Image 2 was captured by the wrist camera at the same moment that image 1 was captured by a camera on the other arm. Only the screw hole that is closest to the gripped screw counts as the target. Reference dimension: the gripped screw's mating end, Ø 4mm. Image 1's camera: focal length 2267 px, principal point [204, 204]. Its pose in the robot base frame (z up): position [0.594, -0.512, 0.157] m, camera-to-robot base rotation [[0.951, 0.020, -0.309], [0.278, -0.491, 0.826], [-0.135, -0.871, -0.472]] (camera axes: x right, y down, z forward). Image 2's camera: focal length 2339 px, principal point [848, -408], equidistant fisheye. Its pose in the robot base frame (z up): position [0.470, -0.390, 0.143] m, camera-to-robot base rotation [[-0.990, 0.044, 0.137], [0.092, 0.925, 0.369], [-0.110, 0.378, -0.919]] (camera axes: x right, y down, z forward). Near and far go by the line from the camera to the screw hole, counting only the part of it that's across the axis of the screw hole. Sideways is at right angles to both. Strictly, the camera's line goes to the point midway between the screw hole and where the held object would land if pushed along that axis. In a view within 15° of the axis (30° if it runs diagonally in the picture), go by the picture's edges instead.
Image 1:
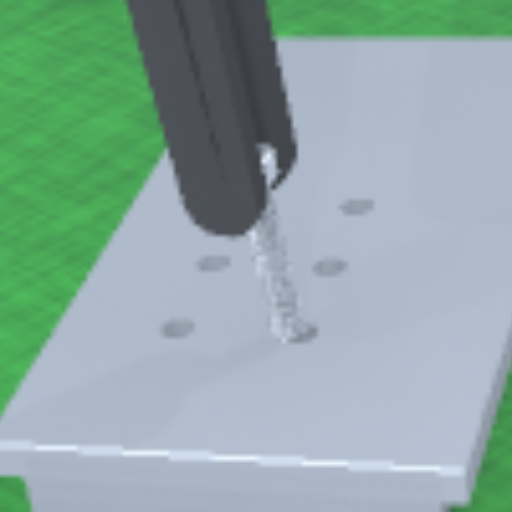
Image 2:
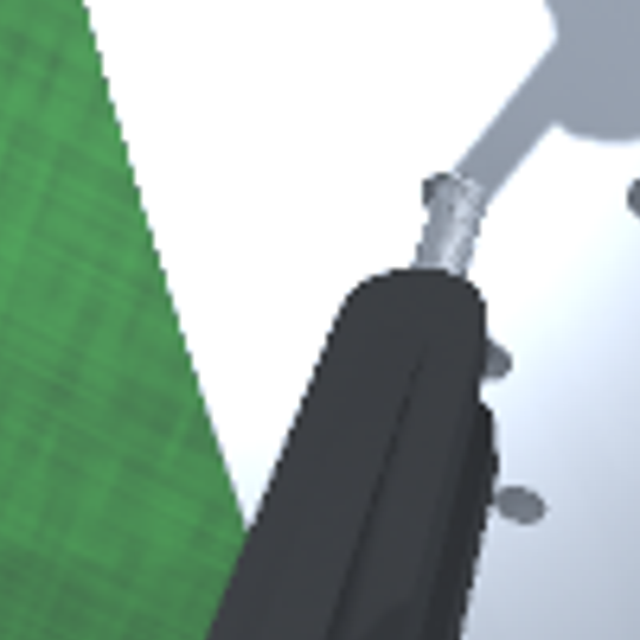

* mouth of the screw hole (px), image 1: [299, 333]
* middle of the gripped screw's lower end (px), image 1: [289, 331]
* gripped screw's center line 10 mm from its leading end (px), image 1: [271, 261]
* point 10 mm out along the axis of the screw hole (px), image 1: [290, 260]
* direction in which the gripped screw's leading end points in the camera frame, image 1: [0.22, 0.85, 0.48]
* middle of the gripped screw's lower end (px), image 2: [462, 197]
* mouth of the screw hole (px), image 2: [447, 197]
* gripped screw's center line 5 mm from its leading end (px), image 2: [449, 238]
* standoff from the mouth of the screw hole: 0 mm
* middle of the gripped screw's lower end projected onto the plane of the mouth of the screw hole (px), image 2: [463, 195]
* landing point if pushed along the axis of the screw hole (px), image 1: [289, 333]
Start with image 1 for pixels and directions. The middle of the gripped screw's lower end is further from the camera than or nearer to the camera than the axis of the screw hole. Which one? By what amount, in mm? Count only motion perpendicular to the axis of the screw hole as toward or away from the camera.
0 mm
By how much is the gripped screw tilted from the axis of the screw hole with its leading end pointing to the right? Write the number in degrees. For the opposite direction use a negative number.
+5
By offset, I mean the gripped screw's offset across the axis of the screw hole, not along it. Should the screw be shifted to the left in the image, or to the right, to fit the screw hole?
It should be shifted to the right.
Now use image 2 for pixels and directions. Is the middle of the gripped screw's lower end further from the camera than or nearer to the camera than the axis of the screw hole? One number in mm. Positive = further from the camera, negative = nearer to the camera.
-1
